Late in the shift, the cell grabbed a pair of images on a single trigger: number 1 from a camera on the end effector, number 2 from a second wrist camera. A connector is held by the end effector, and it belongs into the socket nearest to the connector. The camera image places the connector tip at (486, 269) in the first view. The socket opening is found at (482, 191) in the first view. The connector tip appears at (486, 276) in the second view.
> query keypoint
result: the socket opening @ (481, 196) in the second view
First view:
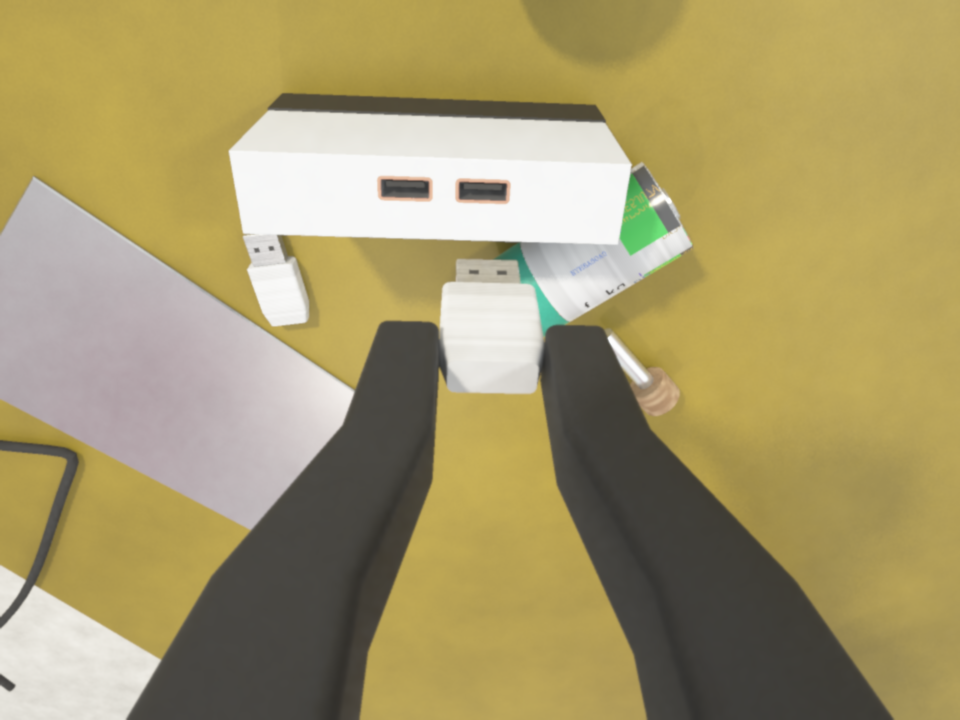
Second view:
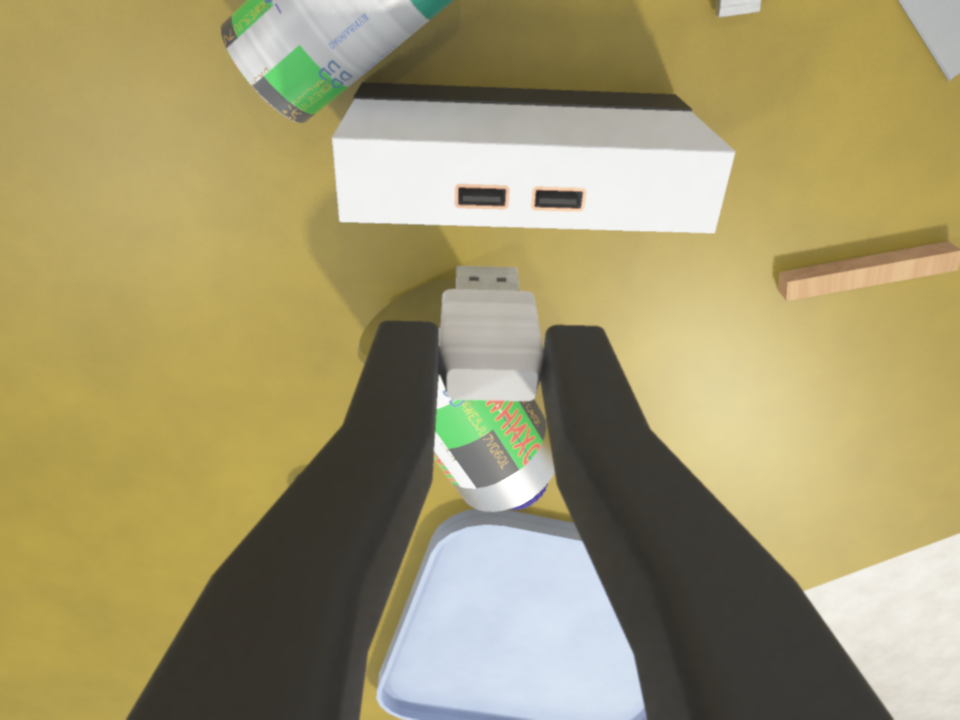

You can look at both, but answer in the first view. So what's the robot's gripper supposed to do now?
It's lined up and straight, so guide it straight in.
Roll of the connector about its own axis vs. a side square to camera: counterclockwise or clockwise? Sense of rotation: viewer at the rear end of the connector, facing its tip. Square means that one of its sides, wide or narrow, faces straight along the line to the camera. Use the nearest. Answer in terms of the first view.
clockwise
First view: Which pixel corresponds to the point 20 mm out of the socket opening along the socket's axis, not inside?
(484, 222)
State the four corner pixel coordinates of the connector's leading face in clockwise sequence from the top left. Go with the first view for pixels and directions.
(456, 258), (517, 260), (516, 280), (456, 278)
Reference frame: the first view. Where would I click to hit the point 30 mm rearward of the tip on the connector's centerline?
(491, 353)
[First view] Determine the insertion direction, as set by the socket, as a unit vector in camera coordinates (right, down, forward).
[-0.02, -0.56, 0.83]
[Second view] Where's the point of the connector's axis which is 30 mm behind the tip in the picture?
(490, 360)
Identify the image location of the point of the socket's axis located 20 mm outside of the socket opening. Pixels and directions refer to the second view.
(483, 228)
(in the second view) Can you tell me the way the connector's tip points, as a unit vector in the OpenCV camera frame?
[-0.02, -0.56, 0.83]
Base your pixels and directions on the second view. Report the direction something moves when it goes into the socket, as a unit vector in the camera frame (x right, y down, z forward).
[-0.02, -0.56, 0.83]
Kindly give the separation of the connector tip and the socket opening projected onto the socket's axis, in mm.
44.1 mm
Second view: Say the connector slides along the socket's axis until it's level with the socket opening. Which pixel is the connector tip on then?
(482, 196)
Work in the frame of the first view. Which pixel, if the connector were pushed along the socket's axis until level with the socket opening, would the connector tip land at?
(482, 191)
